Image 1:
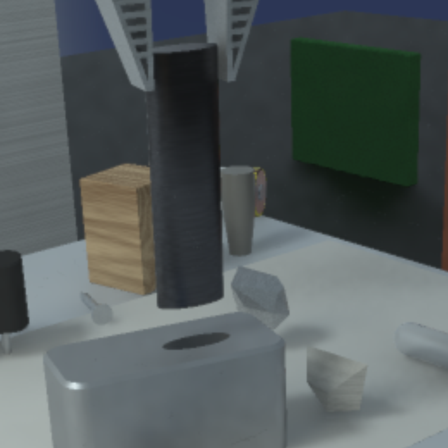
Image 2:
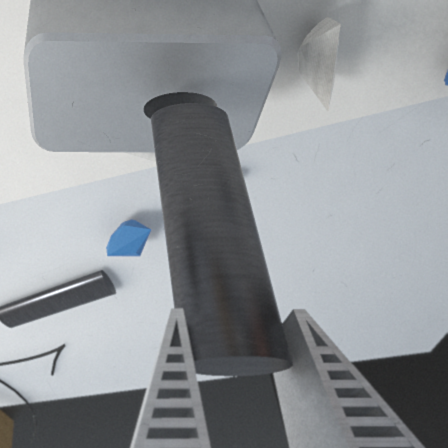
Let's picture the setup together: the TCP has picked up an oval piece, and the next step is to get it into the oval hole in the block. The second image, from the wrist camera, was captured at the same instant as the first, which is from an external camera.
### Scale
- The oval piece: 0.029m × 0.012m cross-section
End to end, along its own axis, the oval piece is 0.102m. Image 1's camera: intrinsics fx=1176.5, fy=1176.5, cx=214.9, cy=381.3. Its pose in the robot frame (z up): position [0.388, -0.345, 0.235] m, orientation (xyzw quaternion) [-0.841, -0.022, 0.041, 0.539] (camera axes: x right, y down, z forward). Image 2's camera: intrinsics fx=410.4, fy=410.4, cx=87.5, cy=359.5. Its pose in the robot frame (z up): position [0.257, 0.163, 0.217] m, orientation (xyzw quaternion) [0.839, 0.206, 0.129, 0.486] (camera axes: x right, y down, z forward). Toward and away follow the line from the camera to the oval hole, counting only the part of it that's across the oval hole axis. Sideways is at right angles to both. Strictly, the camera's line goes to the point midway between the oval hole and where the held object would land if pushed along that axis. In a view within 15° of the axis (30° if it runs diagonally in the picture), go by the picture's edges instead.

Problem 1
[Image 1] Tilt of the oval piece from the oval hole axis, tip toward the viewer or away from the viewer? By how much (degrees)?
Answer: 3° away
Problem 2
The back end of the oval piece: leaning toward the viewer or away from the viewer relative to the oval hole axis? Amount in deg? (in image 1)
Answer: 3° toward
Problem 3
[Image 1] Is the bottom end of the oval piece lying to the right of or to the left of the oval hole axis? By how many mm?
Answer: 1.5 mm left
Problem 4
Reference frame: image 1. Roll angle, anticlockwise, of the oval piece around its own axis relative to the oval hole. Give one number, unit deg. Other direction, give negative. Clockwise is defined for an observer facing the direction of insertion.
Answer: 0
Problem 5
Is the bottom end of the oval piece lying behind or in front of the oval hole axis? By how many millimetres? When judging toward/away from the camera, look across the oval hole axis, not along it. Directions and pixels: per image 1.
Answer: 4.8 mm behind
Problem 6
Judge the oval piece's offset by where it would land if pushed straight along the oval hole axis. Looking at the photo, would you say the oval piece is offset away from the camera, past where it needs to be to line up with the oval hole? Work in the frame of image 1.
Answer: Yes
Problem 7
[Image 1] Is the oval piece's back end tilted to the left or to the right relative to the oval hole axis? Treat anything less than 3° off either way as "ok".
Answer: ok
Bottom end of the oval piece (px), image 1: [190, 301]
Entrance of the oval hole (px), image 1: [196, 341]
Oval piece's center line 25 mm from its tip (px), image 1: [188, 243]
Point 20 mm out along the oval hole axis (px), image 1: [194, 295]
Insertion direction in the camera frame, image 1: [0.04, 0.91, 0.42]
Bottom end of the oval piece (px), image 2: [189, 119]
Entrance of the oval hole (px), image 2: [180, 109]
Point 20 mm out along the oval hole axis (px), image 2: [187, 139]
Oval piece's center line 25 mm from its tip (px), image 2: [198, 165]
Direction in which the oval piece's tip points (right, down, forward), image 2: [-0.01, -0.89, 0.45]
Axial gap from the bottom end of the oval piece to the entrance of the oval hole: 15.8 mm
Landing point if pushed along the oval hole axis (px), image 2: [183, 95]
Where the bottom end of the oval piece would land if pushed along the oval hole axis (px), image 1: [192, 336]
